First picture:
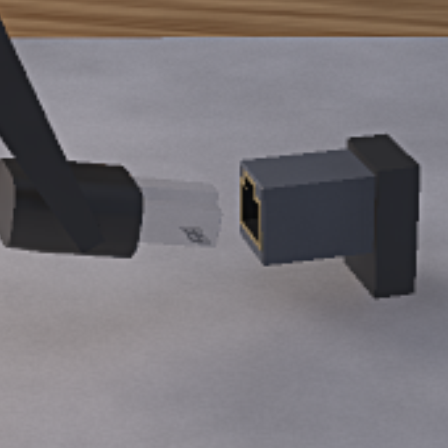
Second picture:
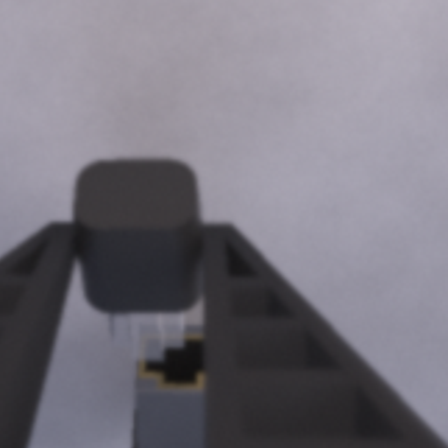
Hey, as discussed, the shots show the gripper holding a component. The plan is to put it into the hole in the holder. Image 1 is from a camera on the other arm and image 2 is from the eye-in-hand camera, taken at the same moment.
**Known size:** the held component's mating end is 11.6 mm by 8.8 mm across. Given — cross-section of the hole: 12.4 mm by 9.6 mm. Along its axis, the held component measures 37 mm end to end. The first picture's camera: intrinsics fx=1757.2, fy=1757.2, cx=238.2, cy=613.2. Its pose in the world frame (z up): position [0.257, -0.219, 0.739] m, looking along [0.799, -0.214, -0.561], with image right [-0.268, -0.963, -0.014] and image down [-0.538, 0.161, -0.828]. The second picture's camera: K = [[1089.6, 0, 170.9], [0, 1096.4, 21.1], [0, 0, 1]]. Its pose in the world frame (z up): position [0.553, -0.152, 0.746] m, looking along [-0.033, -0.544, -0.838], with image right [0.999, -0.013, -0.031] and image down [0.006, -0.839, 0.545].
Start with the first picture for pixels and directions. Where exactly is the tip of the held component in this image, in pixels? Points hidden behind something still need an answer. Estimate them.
x=210, y=218
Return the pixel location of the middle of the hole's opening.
x=250, y=213
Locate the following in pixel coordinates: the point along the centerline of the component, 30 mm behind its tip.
x=44, y=205
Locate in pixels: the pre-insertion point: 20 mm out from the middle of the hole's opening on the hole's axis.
x=142, y=225
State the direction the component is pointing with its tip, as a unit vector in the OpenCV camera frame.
[0.94, 0.00, 0.34]
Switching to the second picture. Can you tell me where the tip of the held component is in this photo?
x=148, y=329
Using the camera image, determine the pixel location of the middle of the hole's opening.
x=181, y=356
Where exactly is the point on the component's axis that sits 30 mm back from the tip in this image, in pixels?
x=138, y=222
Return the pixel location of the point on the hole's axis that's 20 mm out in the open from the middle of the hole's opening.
x=180, y=271
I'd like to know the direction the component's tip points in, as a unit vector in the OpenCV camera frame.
[0.04, 0.71, 0.70]
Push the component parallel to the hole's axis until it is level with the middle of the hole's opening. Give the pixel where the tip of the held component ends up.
x=150, y=365
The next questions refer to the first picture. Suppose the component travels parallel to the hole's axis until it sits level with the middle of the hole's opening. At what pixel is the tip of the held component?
x=258, y=212
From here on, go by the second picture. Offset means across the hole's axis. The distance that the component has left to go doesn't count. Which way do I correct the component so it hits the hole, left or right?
right
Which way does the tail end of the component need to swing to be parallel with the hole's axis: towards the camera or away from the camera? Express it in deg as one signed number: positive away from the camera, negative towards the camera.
11
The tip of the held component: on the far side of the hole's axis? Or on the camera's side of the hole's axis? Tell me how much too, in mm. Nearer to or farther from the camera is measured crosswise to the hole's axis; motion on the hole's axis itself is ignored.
camera's side, 1.7 mm
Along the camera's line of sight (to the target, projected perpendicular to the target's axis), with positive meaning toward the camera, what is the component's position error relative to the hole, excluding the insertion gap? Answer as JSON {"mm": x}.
{"mm": 1.7}
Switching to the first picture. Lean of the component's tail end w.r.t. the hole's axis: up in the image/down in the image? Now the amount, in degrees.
up, 10°
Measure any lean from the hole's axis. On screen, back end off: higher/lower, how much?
Higher, 10°
